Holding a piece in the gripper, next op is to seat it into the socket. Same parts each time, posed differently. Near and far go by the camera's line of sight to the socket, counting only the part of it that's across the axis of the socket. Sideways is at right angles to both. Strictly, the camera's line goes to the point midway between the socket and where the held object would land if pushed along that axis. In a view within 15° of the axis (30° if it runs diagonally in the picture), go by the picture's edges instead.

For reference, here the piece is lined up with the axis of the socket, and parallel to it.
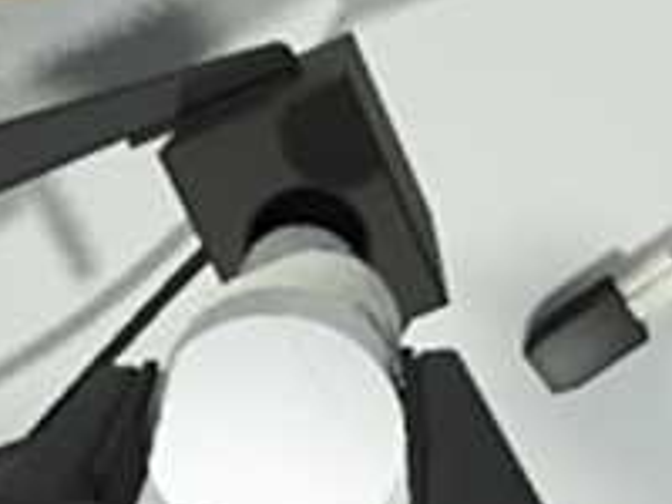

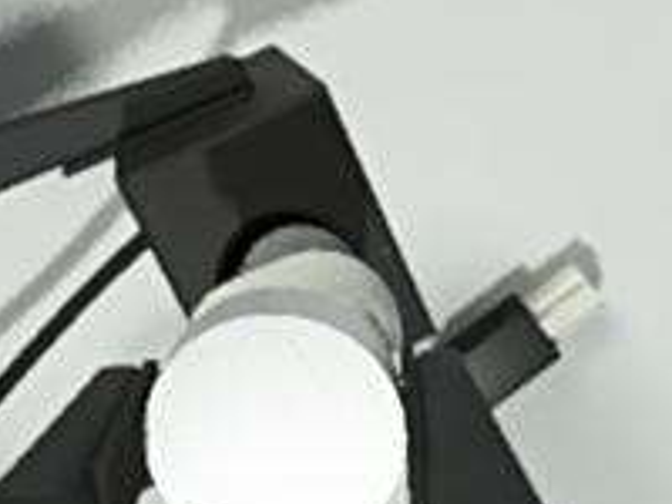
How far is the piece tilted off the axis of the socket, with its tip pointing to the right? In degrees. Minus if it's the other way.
9
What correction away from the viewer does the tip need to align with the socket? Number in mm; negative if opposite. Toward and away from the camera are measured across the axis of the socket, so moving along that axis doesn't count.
-1
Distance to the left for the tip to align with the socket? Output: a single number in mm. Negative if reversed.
1
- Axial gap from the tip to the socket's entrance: 3 mm

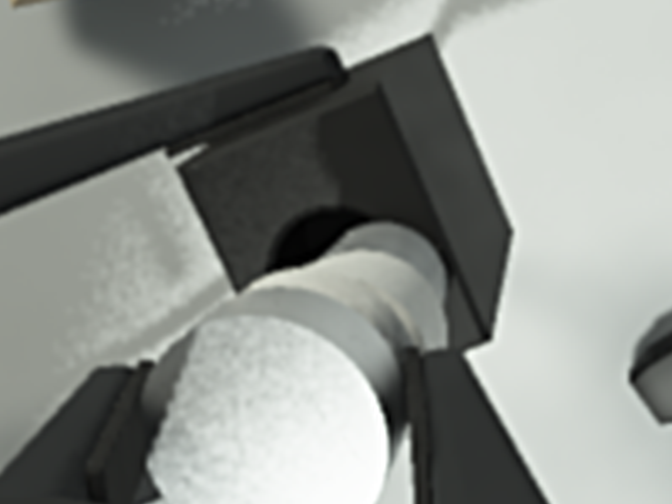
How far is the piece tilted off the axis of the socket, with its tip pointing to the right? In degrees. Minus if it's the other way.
4
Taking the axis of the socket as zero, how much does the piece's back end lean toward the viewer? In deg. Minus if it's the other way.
-3
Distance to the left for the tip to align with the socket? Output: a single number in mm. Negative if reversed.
6
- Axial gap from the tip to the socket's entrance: 2 mm

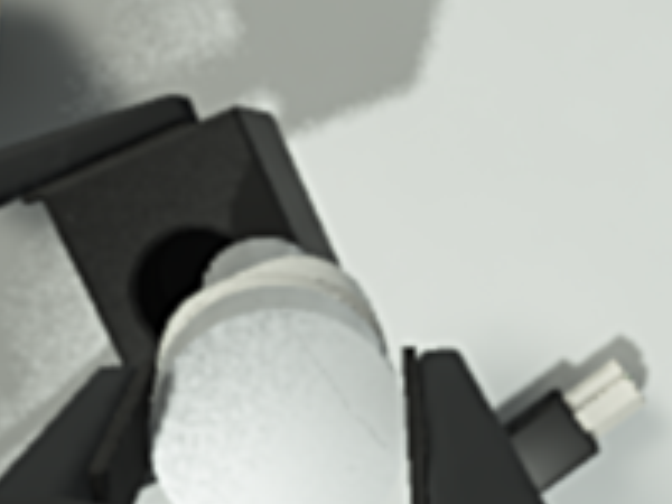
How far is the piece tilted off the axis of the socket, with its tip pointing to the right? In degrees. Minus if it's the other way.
-6
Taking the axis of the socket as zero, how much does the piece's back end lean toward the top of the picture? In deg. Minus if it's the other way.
-7
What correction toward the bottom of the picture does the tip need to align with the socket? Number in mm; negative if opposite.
0
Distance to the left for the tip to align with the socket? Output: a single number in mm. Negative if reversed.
10
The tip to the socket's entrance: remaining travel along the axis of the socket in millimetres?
Hard to tell when looking along the axis: probably 1 to 22 mm. A side view would settle it.

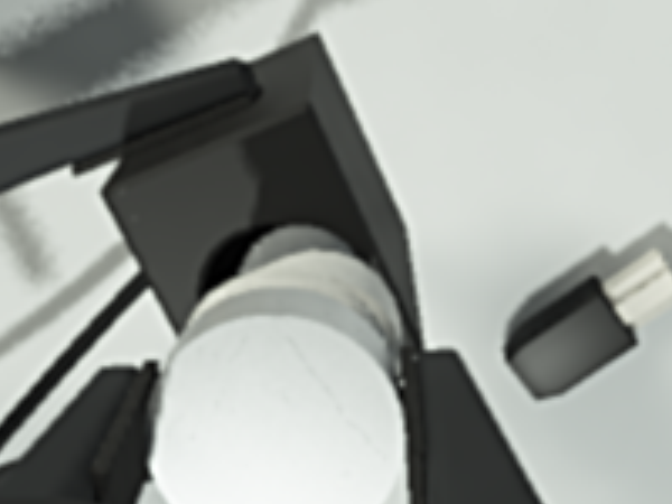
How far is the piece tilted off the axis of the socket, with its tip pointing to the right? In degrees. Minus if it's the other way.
1
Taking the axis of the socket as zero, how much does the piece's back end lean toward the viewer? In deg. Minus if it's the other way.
3
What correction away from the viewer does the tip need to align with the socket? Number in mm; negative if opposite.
2
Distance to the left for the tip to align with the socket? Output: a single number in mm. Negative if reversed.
4
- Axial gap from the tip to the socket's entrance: 2 mm

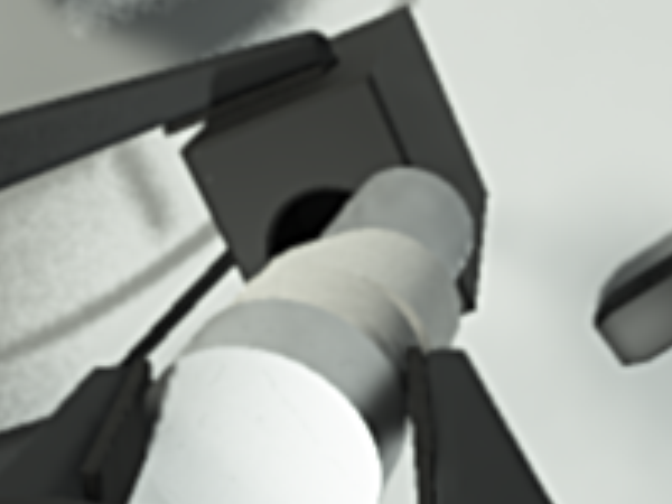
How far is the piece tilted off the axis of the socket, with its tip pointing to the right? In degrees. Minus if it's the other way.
8
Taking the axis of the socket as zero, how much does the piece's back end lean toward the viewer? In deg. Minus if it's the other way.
-11
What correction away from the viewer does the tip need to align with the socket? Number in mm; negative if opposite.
13
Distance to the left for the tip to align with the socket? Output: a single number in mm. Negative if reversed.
9
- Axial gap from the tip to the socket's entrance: 18 mm

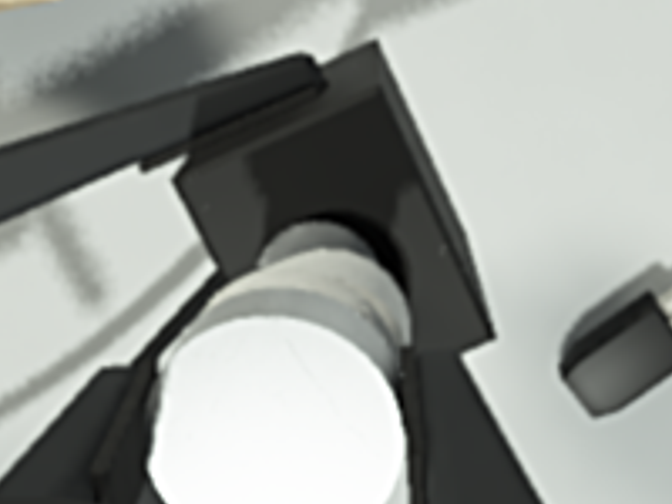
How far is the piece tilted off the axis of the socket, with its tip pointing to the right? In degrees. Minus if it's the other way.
3
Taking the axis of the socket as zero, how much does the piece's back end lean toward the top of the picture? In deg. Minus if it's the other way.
-1
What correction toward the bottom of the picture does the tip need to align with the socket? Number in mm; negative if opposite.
0
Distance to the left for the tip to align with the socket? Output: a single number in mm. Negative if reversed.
-3
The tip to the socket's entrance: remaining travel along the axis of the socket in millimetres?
Hard to tell when looking along the axis: probably 0 to 11 mm. A side view would settle it.
